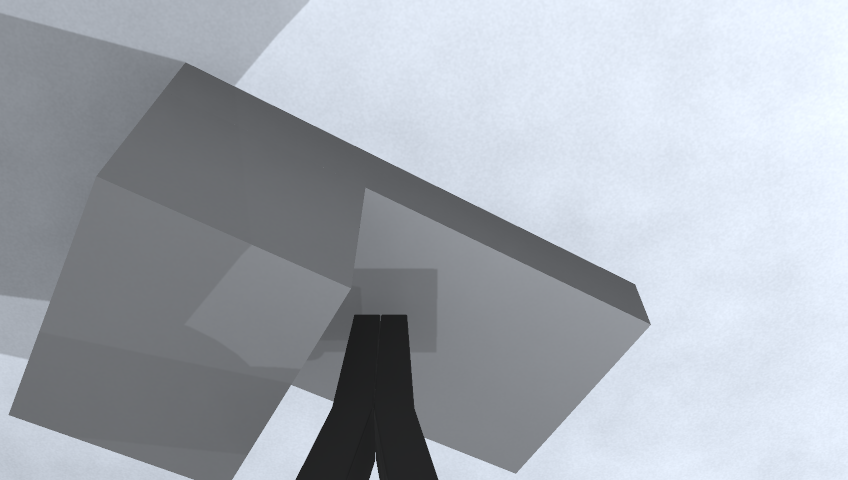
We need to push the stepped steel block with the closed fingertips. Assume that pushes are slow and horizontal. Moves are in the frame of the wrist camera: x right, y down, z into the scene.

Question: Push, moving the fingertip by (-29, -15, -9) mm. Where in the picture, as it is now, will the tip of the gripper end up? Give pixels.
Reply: (245, 277)

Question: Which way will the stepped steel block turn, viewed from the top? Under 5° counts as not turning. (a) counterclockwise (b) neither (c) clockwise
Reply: b
